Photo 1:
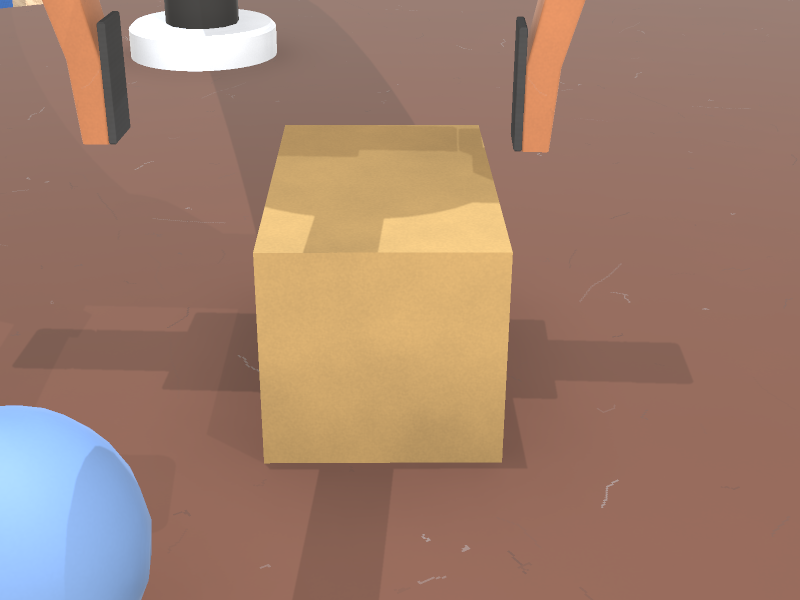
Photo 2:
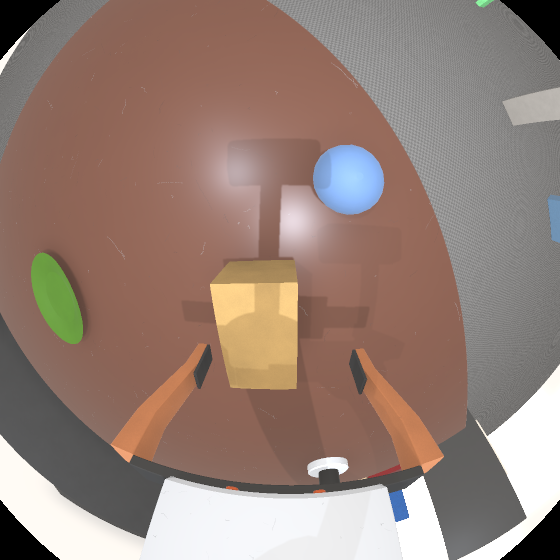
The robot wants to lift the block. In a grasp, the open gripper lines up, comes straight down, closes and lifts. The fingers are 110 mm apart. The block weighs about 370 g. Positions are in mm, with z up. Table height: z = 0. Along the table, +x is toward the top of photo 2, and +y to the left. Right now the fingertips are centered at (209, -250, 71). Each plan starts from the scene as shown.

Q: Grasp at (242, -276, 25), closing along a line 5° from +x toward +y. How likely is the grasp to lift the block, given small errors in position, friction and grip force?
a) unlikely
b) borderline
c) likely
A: a

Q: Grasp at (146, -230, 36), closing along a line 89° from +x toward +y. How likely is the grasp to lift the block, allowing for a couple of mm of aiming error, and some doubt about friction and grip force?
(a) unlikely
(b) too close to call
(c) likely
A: a

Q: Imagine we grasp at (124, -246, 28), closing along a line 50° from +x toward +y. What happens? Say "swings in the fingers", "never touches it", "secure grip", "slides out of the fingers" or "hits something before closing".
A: hits something before closing

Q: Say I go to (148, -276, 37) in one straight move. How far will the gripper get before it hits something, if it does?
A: About 24 mm

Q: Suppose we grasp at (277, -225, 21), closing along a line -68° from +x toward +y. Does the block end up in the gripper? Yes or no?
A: No

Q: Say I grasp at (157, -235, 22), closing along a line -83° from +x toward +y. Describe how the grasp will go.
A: It's held firmly, and lifts cleanly.

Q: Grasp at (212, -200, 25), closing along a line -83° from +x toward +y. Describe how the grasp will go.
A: A finger hits the block on the way in.

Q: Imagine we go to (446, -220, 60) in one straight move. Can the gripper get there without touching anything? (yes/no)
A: yes

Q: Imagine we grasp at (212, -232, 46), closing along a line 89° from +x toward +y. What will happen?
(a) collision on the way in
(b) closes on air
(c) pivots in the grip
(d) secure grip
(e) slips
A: d

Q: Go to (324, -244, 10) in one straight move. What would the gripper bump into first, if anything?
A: The ball
